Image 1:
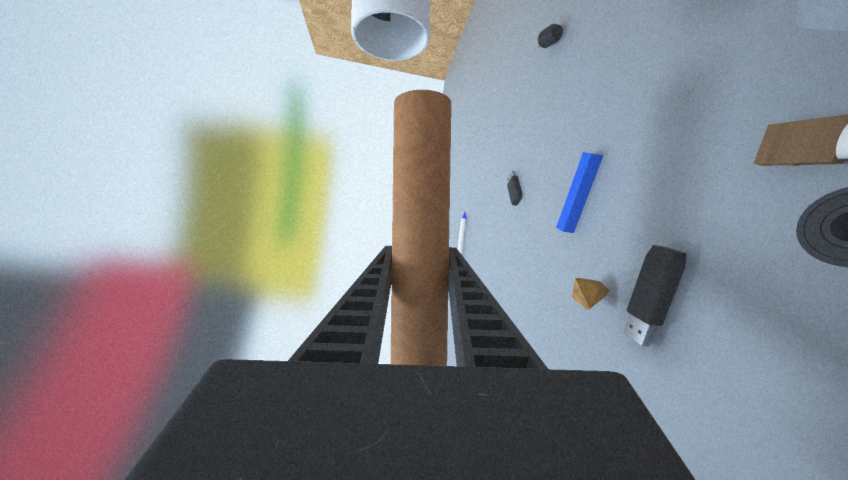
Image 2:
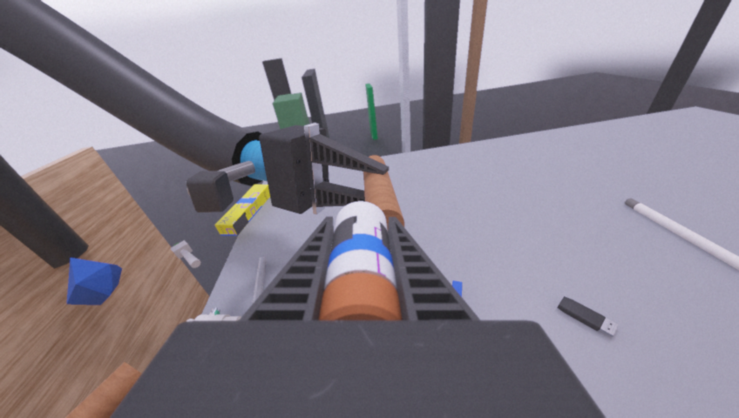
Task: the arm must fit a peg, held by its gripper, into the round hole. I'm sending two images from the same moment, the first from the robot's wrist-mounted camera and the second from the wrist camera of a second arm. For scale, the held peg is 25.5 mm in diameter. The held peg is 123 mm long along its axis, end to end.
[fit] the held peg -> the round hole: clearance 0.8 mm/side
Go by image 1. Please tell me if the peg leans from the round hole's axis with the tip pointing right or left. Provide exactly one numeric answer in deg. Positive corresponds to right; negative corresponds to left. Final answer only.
+0.2
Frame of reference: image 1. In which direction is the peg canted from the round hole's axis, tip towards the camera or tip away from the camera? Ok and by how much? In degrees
away, 1.3°
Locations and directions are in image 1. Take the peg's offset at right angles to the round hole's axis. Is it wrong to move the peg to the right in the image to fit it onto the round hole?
Yes
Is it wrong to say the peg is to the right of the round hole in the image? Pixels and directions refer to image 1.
No
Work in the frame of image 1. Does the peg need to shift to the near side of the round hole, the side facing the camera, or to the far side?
near
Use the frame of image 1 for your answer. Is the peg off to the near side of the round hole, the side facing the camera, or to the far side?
far
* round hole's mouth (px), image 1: x=391, y=38
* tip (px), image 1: x=422, y=104
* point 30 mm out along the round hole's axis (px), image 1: x=390, y=118
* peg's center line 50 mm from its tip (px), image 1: x=420, y=216
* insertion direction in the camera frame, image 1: [0.01, -1.00, -0.04]
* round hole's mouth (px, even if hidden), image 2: x=360, y=223
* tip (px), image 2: x=386, y=226
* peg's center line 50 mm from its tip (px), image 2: x=379, y=194
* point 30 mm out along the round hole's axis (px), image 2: x=361, y=201
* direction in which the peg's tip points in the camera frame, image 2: [0.03, 0.48, -0.88]
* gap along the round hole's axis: 17 mm
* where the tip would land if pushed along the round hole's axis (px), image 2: x=388, y=240
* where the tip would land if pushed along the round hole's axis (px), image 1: x=423, y=64
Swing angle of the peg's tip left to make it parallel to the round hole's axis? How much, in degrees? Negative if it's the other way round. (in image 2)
+1.3
